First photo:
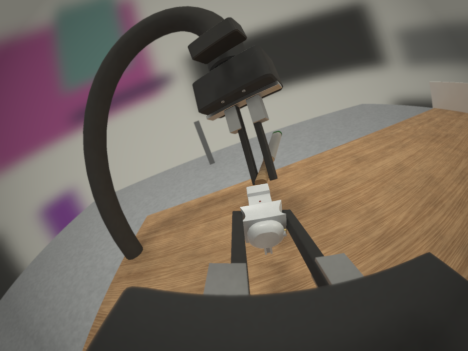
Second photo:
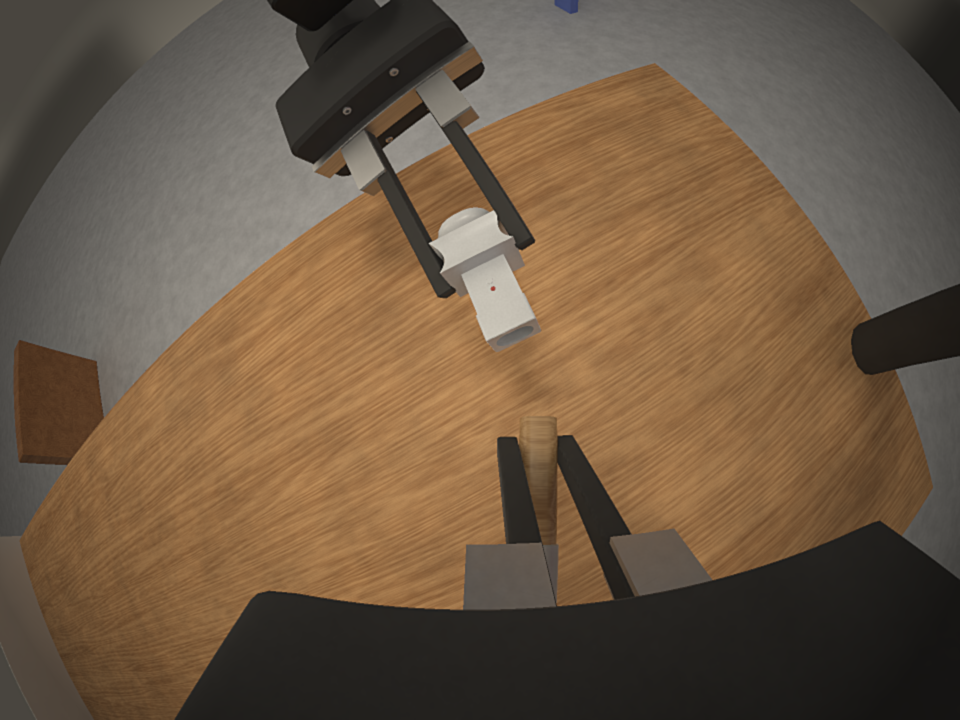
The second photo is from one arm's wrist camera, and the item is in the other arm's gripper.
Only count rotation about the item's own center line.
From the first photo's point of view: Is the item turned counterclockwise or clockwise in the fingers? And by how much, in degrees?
Counterclockwise, 11 degrees
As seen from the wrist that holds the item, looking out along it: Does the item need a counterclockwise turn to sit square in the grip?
No
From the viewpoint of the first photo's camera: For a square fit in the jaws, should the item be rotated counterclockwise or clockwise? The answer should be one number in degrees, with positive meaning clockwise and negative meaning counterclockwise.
11
